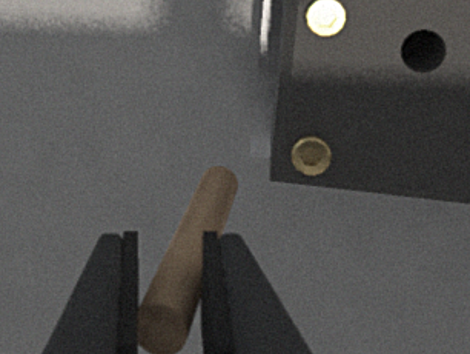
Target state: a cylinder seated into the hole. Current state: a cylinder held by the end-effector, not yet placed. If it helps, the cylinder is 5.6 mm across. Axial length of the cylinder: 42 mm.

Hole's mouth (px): (423, 51)
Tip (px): (219, 183)
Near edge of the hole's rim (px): (419, 29)
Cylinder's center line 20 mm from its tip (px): (196, 238)
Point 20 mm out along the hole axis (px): (455, 83)
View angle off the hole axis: 14.5°
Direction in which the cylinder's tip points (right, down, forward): [0.22, -0.17, 0.96]
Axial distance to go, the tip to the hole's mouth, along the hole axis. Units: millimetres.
Can't tell exactly when looking along the axis: probably 0 to 11 mm. A look from the side would settle it.
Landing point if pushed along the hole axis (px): (219, 183)
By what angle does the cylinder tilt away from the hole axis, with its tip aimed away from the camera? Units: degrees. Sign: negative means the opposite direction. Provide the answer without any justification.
+0.9
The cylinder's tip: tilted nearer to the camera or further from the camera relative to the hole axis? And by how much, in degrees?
Further, 0.9°
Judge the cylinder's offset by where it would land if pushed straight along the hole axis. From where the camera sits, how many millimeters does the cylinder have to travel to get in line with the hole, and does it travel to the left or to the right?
31.8 mm, to the right
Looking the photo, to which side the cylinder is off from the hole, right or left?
Left
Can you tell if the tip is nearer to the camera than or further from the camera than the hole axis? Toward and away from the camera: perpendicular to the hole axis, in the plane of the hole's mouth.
Further
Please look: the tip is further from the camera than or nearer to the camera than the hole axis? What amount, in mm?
Further, 14.3 mm
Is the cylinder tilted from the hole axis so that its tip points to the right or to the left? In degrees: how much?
Right, 3.9°
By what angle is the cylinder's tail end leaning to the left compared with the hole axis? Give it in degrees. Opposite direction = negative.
+3.9
